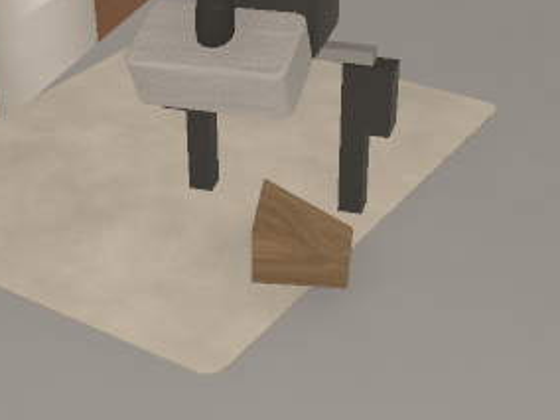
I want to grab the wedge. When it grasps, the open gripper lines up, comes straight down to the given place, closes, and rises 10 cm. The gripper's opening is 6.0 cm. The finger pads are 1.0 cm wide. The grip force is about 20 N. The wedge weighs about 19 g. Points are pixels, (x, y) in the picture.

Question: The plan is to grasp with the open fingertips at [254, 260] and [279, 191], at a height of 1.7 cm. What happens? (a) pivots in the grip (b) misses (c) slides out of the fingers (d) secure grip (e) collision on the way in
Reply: d
